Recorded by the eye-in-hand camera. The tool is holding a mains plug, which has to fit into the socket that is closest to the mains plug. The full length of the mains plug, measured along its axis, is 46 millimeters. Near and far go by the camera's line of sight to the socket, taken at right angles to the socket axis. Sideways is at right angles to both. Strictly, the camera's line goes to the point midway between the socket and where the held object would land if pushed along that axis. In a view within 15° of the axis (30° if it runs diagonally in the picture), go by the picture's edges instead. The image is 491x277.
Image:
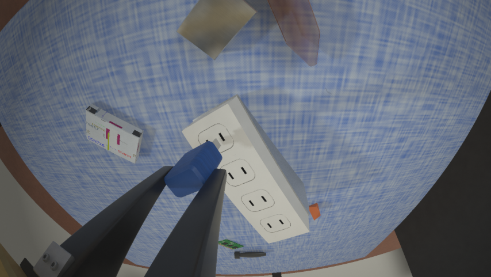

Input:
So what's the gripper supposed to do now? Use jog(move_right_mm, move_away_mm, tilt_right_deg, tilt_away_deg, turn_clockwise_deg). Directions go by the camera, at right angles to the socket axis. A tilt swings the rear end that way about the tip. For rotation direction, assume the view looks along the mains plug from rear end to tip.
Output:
jog(0.0, 0.0, 0, -1, 0)
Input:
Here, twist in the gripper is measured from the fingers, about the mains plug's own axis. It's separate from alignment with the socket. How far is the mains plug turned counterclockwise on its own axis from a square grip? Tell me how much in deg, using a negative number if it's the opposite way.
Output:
26
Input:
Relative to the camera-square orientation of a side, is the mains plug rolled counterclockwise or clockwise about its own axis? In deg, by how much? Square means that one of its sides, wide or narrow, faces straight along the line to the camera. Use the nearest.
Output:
Clockwise, 21 degrees
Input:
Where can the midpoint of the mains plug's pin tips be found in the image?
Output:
(211, 145)
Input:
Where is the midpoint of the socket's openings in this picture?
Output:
(215, 140)
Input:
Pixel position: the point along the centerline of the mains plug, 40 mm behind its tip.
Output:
(187, 177)
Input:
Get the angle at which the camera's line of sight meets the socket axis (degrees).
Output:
32 degrees
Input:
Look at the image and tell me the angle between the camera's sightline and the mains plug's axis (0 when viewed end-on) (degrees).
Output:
35 degrees
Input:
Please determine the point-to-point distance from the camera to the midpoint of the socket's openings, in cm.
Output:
15.7 cm
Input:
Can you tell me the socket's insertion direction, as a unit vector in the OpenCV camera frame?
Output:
[0.00, -0.39, 0.92]
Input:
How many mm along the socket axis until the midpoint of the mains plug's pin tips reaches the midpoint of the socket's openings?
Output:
8.7 mm
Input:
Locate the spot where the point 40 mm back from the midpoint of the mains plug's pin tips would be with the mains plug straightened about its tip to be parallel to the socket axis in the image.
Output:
(187, 177)
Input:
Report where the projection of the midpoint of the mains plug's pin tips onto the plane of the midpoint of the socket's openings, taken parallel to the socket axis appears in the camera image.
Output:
(215, 140)
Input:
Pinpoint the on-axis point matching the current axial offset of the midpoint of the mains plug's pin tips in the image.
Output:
(211, 145)
